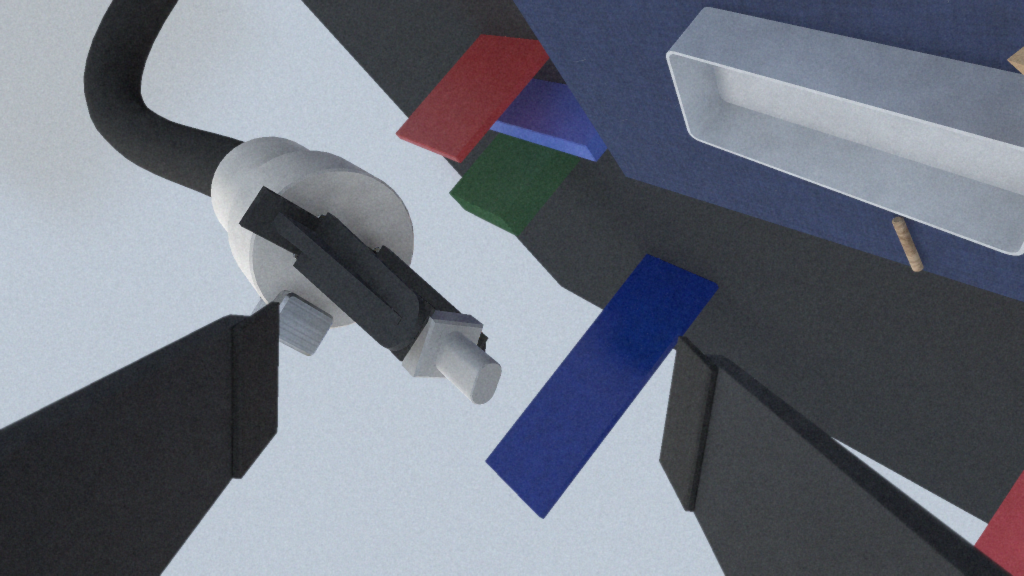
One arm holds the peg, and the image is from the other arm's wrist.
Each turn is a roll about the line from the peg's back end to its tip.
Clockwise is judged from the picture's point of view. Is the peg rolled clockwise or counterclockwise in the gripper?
Counterclockwise
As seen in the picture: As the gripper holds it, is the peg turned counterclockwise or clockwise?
Counterclockwise
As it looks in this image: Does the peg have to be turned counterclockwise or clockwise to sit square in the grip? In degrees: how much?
18 deg clockwise
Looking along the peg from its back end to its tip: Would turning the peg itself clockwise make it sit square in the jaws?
No
